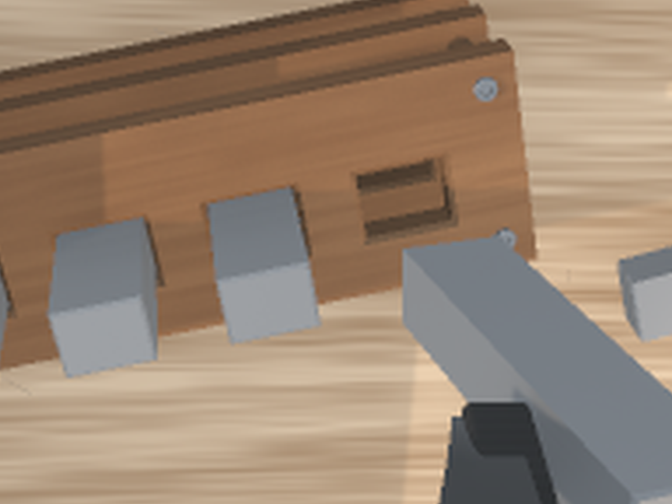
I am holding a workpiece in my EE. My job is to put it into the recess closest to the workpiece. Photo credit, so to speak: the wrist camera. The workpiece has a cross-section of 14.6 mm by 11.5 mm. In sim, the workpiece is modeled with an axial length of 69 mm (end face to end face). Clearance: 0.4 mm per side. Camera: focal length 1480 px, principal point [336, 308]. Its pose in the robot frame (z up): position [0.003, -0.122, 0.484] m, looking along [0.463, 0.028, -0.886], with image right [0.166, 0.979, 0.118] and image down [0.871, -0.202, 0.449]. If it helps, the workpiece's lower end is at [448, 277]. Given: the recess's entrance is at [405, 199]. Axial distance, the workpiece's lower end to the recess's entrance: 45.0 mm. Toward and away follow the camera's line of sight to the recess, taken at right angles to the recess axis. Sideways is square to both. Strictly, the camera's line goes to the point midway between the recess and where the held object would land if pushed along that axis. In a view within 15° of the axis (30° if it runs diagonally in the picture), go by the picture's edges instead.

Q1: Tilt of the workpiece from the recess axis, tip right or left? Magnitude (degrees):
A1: 11 deg left

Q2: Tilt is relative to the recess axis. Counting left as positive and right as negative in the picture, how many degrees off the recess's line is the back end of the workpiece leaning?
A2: -11°

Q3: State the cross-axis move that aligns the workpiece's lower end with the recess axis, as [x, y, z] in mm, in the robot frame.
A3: [6.6, -0.1, 0.0]

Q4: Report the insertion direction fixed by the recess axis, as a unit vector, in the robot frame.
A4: [0.00, 0.00, -1.00]

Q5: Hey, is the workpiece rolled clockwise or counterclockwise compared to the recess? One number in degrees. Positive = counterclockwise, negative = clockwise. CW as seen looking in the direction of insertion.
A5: -10

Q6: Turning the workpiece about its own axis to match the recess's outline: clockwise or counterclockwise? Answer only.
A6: Counterclockwise

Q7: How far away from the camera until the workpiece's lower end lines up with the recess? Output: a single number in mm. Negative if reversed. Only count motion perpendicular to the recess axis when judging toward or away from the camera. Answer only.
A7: 6.5

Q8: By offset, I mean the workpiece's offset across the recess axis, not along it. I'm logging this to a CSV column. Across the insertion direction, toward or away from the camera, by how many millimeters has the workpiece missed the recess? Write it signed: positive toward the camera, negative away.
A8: 6.5

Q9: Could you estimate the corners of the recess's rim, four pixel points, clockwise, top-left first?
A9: [355, 176], [443, 158], [453, 222], [367, 240]

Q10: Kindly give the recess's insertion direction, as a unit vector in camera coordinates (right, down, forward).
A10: [-0.12, -0.45, 0.89]

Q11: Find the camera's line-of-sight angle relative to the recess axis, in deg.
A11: 25

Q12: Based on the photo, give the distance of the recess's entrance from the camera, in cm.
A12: 25.6 cm

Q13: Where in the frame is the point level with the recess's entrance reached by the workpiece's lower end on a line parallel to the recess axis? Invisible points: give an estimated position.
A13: [399, 164]
